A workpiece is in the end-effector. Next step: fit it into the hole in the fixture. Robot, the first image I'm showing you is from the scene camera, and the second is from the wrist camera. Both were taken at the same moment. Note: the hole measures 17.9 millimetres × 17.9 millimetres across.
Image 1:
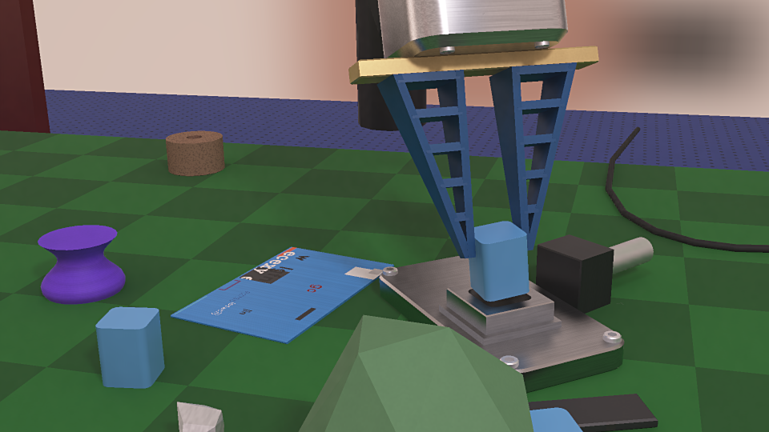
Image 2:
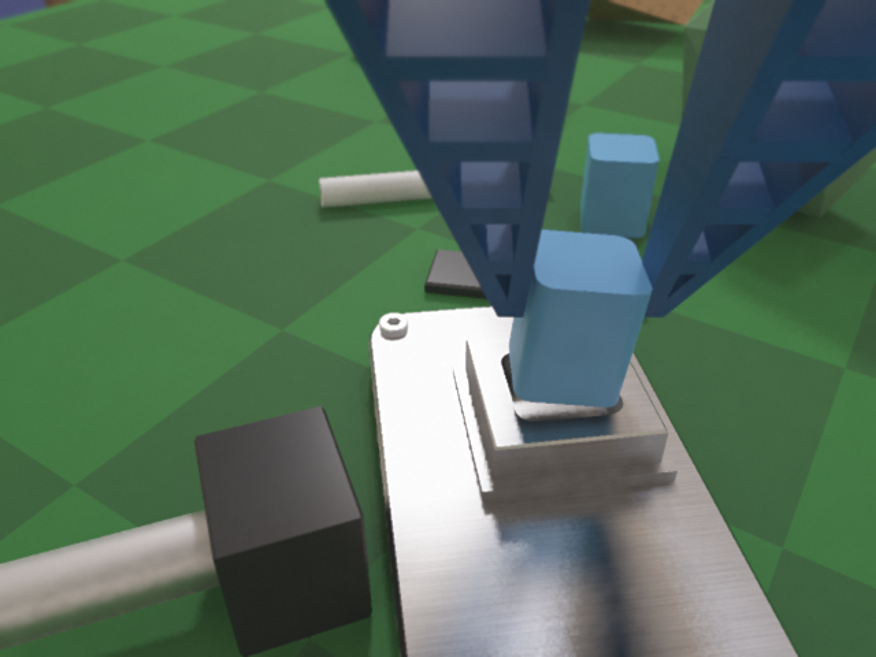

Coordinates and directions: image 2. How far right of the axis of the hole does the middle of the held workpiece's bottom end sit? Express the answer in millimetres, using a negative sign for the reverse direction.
0.0
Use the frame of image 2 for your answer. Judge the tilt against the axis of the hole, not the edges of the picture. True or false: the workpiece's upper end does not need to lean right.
true
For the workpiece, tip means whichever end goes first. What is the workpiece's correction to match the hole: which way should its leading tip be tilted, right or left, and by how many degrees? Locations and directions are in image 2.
Right, 5 degrees
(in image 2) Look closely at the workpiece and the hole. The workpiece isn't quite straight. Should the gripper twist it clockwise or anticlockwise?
anticlockwise
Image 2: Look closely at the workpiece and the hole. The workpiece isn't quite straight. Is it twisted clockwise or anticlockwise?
clockwise
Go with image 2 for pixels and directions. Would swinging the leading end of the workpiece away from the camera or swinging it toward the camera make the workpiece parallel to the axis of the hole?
away
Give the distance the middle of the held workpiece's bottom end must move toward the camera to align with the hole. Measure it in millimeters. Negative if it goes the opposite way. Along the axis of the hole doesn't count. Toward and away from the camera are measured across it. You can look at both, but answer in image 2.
0.0
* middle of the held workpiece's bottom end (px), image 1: [499, 288]
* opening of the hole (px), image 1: [499, 294]
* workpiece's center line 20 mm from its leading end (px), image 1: [496, 236]
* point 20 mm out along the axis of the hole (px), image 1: [500, 241]
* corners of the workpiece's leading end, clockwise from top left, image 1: [468, 284], [511, 274], [532, 292], [487, 302]
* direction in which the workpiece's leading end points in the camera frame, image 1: [0.10, 0.93, 0.34]
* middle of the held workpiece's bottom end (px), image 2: [561, 370]
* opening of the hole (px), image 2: [559, 381]
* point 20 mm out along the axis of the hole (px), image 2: [572, 282]
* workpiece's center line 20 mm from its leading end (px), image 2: [586, 268]
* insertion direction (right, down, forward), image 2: [0.00, 0.80, 0.60]
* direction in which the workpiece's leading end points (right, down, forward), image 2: [-0.09, 0.80, 0.59]
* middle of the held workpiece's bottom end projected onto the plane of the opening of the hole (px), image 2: [559, 381]
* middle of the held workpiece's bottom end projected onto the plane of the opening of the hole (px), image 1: [499, 294]
